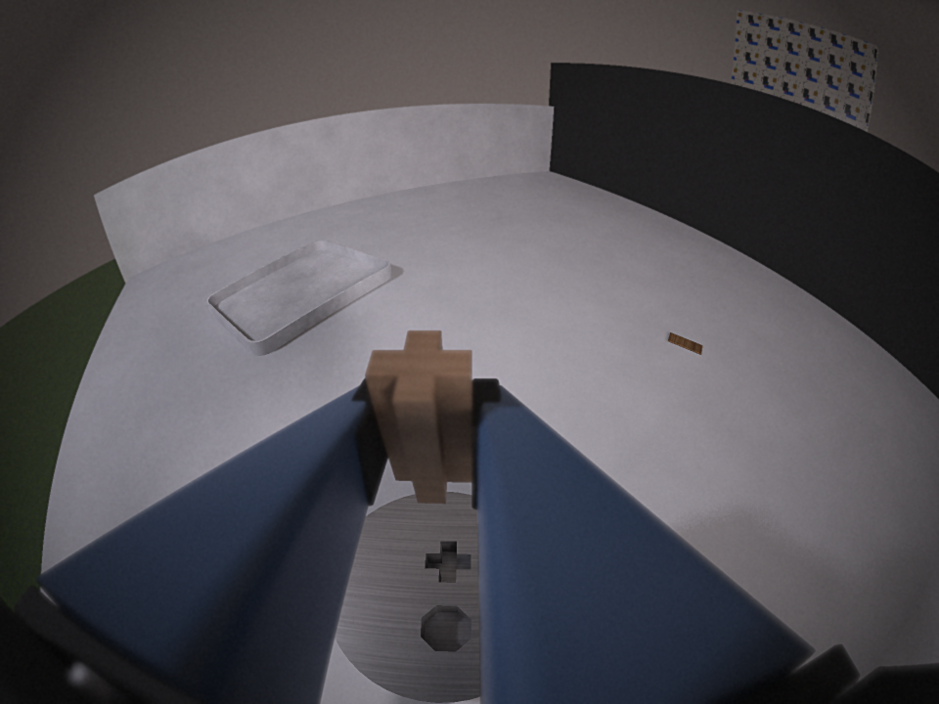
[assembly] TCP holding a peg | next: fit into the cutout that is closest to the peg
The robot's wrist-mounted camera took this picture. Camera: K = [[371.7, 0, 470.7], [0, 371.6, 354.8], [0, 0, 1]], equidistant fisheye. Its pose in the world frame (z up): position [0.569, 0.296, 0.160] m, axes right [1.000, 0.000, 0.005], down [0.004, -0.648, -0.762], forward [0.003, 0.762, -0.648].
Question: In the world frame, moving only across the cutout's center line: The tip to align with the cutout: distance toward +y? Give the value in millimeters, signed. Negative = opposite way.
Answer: 0
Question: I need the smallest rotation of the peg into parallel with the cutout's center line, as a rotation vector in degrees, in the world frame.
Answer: [0, 0, 0]
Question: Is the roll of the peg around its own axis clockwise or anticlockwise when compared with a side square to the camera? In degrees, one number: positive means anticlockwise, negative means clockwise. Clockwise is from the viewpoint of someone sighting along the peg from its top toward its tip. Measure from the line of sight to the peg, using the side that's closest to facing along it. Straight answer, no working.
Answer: -11
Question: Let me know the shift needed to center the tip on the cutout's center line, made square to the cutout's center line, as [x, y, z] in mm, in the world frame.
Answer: [-0.1, 0.0, 0.0]
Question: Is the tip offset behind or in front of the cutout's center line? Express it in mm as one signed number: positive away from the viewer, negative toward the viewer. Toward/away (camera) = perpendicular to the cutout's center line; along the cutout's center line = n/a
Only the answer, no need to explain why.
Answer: 0
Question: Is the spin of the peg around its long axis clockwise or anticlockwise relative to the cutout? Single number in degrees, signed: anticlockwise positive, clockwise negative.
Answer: 0
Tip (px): (434, 471)
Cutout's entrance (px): (447, 561)
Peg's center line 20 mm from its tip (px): (427, 425)
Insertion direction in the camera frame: [0.00, 0.76, 0.65]
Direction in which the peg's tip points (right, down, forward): [0.00, 0.76, 0.65]
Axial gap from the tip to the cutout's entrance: 80 mm
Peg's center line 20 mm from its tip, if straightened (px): (428, 425)
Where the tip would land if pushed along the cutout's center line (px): (448, 561)
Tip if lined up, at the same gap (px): (434, 471)
